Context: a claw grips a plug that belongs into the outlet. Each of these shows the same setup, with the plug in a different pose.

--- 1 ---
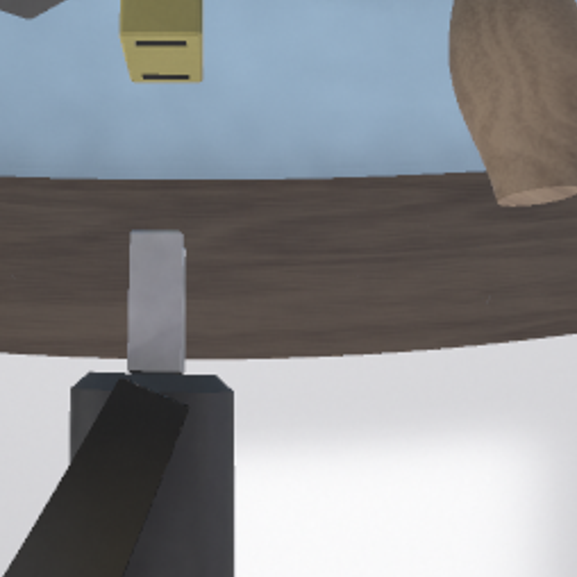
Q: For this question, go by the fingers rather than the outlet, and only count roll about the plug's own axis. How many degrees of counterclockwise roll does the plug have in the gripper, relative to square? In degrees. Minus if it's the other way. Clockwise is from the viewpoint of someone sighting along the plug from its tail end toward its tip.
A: 0.0
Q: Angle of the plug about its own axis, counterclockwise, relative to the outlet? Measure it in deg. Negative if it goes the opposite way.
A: 0.0
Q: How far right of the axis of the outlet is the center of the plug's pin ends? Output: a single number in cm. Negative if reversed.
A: 0.00
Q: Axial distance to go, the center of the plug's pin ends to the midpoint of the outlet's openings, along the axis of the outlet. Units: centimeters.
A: 2.50 cm

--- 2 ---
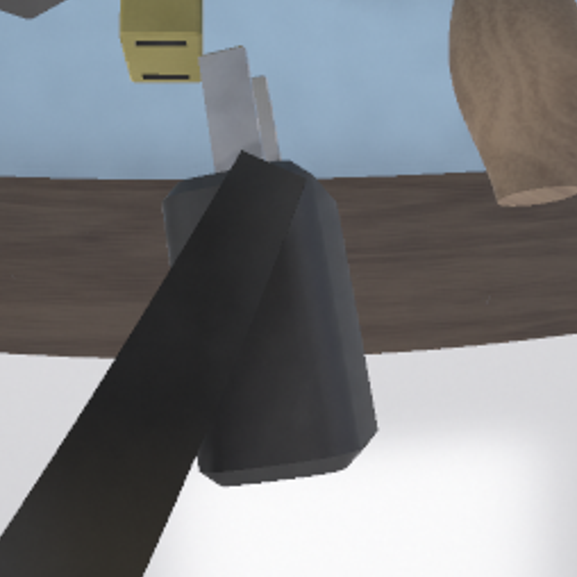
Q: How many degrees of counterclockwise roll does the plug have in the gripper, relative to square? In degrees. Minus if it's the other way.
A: 15.6
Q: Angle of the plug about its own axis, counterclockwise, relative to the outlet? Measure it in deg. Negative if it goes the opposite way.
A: 15.6
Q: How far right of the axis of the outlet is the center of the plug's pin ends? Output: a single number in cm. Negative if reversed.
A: 0.98
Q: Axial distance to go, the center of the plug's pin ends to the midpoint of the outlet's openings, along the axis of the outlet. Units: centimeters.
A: 0.07 cm

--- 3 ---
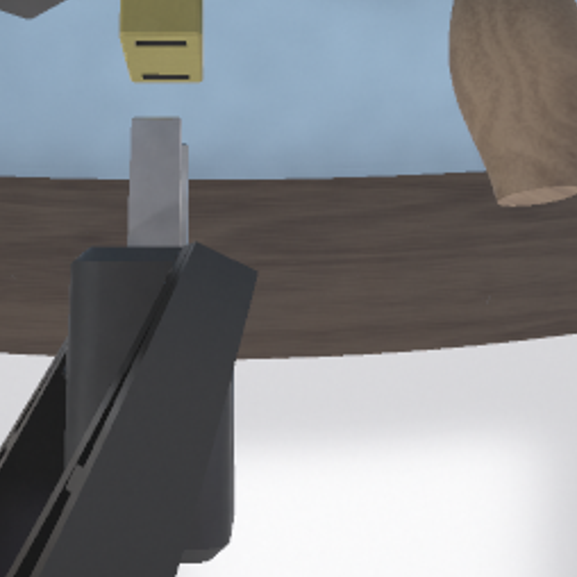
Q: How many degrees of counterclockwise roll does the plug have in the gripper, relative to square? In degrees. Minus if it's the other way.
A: 23.4
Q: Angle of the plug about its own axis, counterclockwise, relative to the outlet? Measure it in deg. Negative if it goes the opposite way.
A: 2.7
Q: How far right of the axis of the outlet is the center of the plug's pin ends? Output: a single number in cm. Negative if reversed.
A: 0.00
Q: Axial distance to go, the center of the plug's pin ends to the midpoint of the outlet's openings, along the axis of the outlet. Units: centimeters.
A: 1.02 cm

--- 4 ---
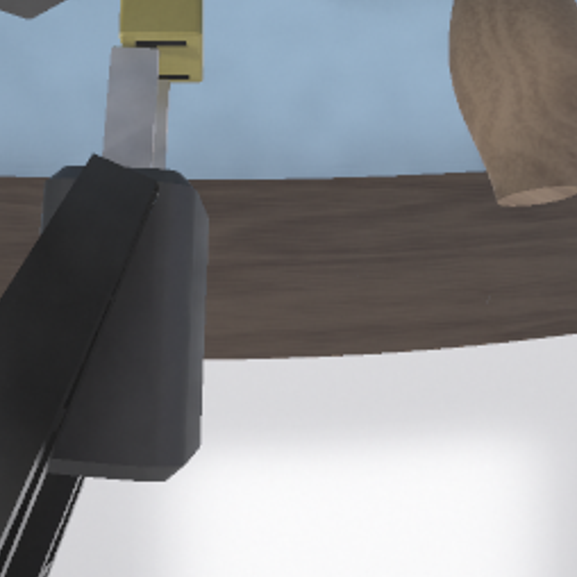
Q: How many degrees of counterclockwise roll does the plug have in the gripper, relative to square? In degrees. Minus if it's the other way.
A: 3.5
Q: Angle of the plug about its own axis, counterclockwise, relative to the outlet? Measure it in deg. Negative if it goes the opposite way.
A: 3.5
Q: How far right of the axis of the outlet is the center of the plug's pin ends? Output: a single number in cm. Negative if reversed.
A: -0.29
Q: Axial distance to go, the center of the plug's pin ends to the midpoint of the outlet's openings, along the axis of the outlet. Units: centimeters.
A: 0.04 cm

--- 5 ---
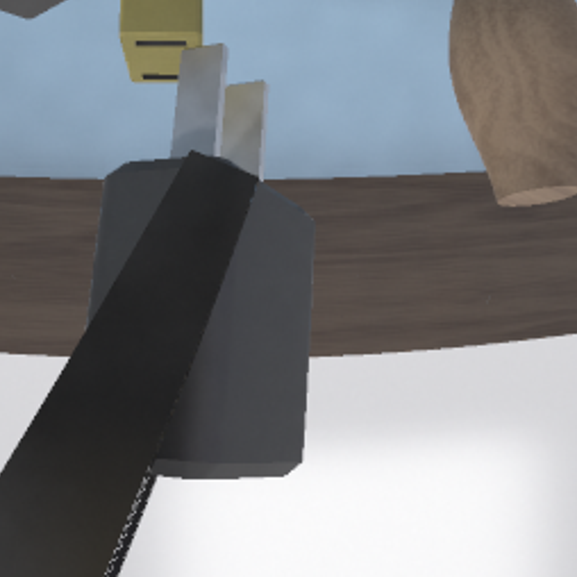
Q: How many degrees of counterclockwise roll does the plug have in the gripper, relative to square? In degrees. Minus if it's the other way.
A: 28.2
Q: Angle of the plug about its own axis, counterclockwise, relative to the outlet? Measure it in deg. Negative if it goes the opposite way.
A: 28.1
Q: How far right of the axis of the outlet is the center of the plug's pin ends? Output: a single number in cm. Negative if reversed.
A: 0.88
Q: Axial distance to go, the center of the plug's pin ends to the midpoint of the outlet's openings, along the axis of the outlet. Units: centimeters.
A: 0.09 cm

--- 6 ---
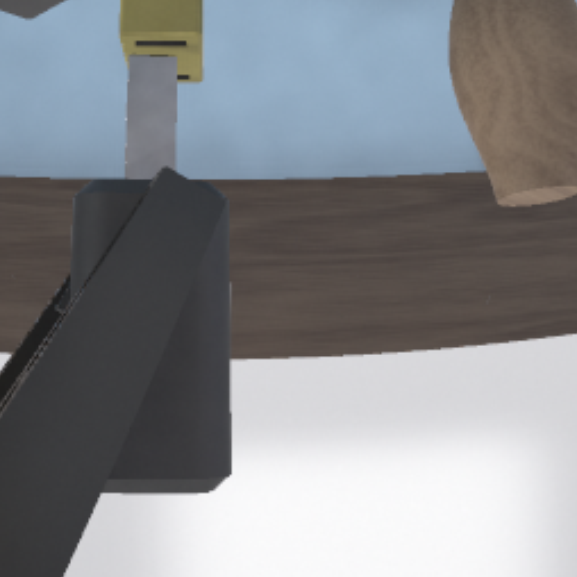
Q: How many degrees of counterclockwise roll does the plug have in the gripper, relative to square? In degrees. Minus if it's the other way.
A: 9.7
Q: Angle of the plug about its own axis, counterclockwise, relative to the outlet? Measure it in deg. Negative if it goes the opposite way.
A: -6.1
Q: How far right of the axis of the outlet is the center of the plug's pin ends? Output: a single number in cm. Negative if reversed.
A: -0.17
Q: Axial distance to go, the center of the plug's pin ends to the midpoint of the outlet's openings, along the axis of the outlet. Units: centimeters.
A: 0.18 cm

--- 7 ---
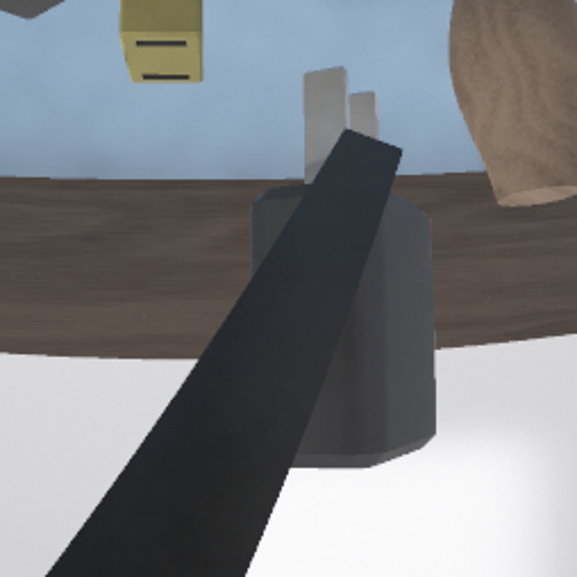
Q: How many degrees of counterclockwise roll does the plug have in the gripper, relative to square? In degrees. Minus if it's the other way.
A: 29.5
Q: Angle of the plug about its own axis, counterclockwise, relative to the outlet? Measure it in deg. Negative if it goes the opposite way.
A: 29.4
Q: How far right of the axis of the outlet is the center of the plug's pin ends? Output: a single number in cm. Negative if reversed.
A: 2.55
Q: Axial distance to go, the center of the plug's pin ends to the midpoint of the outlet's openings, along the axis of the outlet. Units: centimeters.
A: 0.03 cm

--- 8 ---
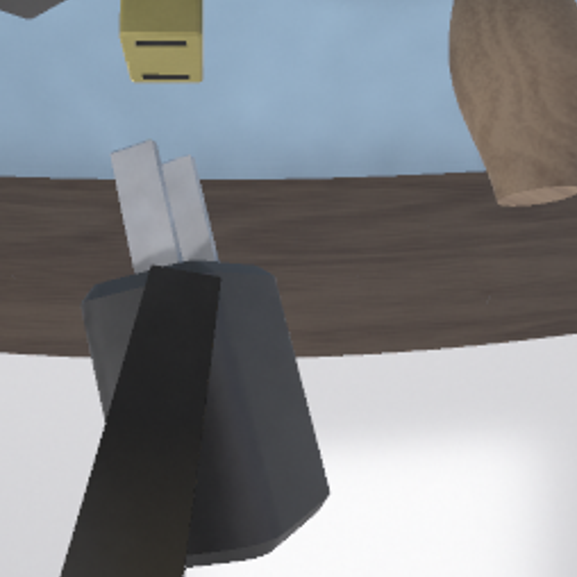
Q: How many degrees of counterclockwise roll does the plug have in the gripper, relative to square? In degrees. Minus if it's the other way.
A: 22.3
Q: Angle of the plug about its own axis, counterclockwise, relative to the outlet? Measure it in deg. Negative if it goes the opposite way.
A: 22.3
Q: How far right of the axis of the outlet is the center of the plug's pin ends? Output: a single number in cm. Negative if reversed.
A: -0.11
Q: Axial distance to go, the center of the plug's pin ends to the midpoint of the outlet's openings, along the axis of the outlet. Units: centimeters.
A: 1.20 cm
